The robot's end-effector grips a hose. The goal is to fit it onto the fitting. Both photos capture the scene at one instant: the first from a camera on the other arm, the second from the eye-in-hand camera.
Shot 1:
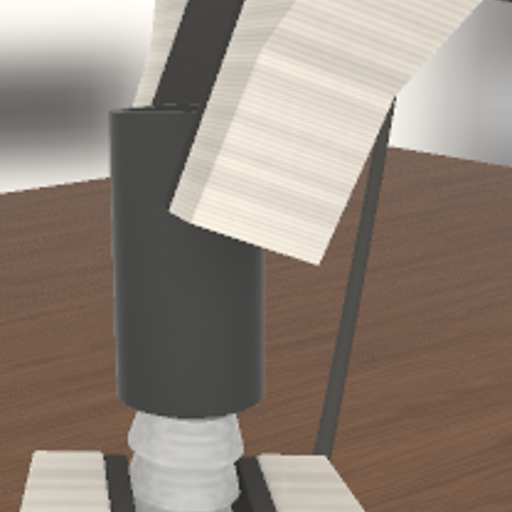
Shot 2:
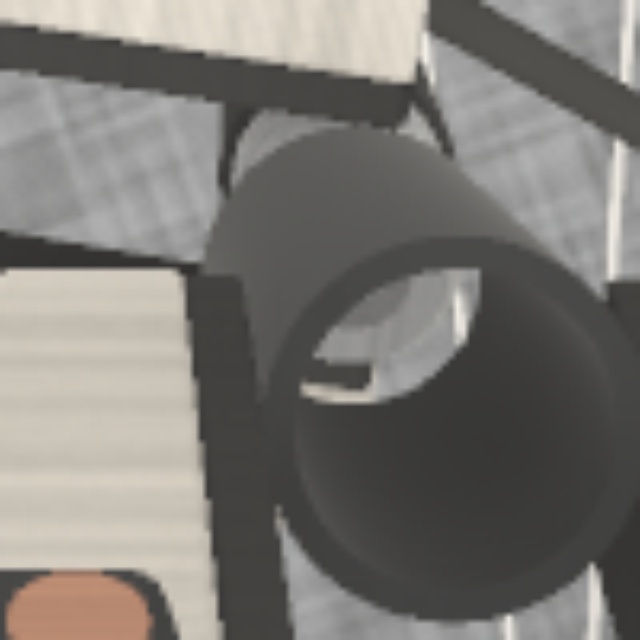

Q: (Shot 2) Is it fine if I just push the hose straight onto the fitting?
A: No. Tilt the hose's back end 5 degrees left and 3 degrees down in the image, pivoting on its leading end. Then guide it straight on.
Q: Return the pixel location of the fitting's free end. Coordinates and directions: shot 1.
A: [188, 402]
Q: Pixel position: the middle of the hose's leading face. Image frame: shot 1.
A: [190, 394]
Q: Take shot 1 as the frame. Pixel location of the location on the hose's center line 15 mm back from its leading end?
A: [187, 249]
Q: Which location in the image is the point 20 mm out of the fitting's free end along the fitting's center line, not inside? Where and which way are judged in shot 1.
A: [202, 211]
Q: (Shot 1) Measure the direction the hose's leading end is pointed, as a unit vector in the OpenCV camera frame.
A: [0.05, 0.98, 0.21]
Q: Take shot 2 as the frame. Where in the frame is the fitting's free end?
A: [352, 269]
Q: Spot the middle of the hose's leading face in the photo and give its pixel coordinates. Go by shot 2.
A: [354, 277]
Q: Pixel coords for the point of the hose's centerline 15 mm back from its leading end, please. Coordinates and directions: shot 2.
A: [401, 347]
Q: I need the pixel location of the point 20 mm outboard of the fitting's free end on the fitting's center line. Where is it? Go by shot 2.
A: [371, 393]
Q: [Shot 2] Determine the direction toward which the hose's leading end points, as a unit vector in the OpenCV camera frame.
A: [-0.03, -0.05, 1.00]
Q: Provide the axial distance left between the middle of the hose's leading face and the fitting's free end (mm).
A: 0.9
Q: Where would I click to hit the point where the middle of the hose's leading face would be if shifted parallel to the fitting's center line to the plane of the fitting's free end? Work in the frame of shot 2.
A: [353, 273]
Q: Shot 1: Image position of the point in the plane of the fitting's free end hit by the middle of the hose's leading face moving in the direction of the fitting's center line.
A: [189, 402]
